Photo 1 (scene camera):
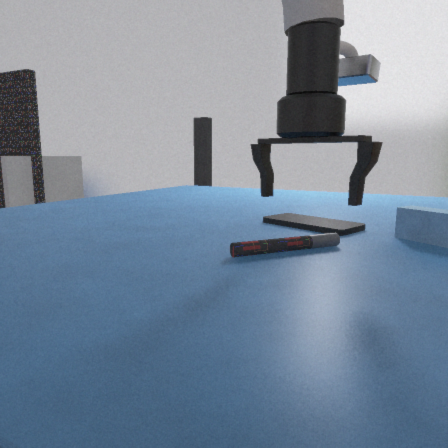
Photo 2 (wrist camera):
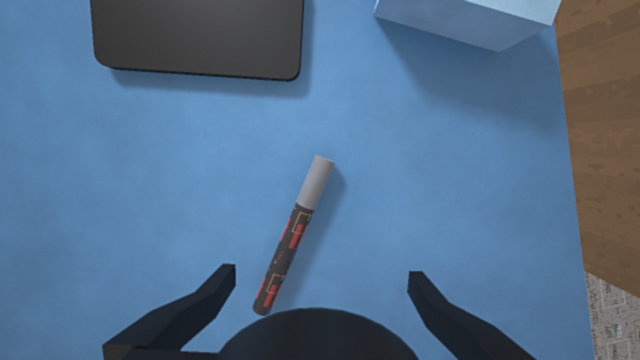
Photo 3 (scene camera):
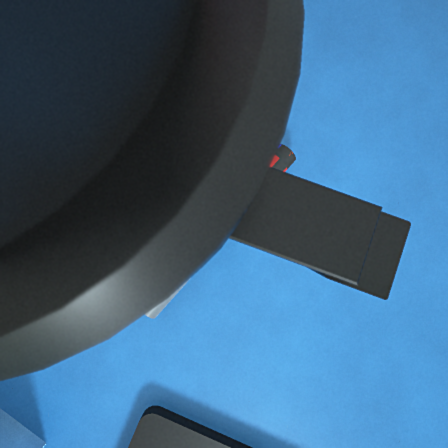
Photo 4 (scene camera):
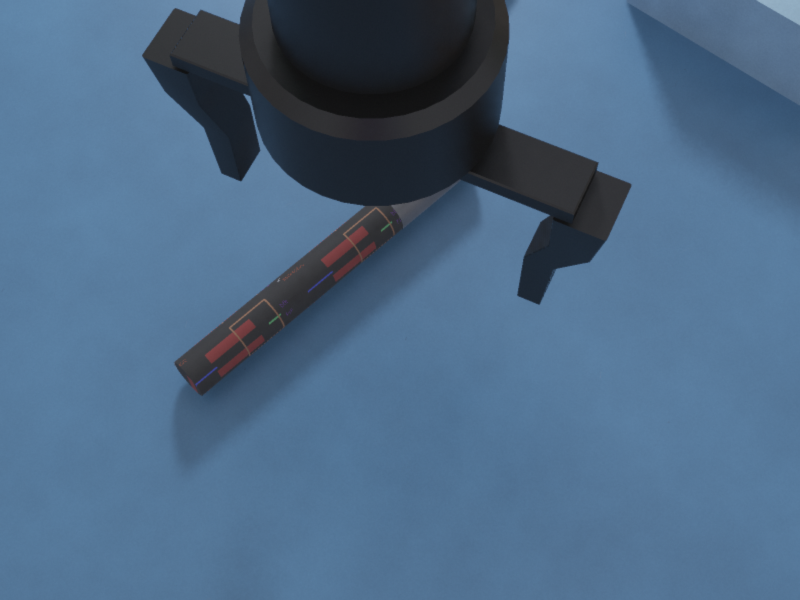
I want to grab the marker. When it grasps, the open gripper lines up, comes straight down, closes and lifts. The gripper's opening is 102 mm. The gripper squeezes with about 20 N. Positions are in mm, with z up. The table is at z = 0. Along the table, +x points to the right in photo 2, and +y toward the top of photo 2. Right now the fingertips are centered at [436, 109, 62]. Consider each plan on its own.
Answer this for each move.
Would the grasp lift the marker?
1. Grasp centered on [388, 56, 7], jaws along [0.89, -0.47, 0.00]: Yes
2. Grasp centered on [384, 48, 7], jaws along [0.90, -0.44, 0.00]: Yes
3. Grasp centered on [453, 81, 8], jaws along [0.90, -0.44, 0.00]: No
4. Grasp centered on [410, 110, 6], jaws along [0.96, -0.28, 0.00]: Yes
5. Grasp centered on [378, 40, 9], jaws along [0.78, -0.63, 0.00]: No
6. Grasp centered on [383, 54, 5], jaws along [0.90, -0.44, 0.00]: Yes
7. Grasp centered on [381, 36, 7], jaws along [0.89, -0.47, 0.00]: No
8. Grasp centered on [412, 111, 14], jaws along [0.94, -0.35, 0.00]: No
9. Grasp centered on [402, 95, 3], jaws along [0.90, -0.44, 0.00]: Yes
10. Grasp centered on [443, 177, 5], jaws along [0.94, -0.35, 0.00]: Yes
